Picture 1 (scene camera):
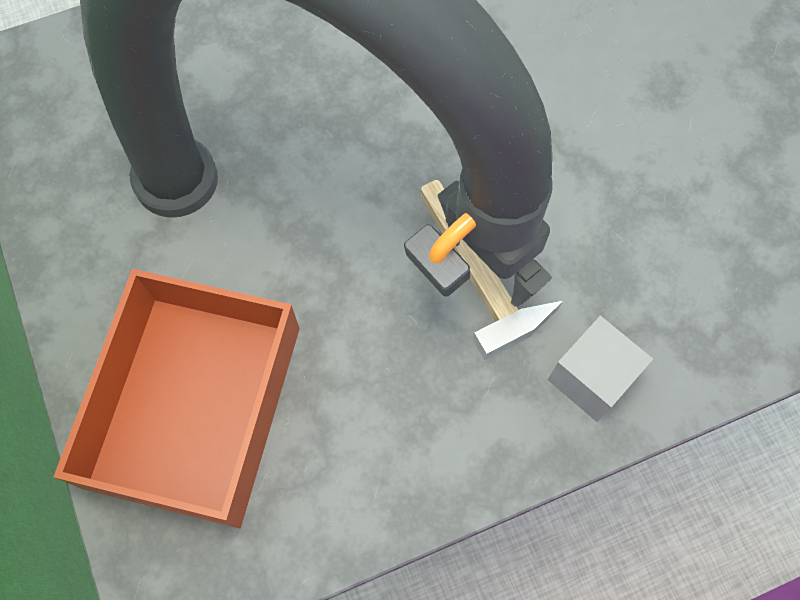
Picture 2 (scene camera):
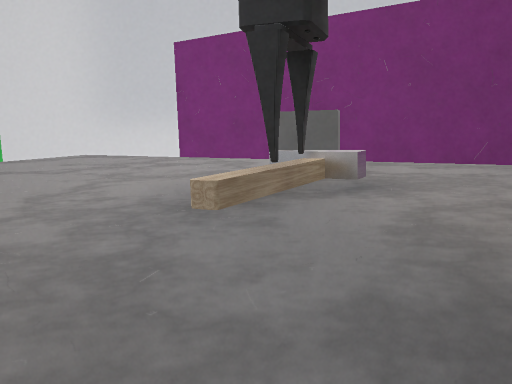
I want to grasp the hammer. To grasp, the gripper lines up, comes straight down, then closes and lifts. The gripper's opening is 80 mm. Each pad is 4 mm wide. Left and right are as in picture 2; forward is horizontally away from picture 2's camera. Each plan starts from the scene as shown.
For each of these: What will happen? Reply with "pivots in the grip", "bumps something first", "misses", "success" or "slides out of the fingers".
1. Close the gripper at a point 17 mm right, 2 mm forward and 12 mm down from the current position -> bumps something first
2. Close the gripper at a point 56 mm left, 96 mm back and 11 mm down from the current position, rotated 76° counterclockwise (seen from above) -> pivots in the grip
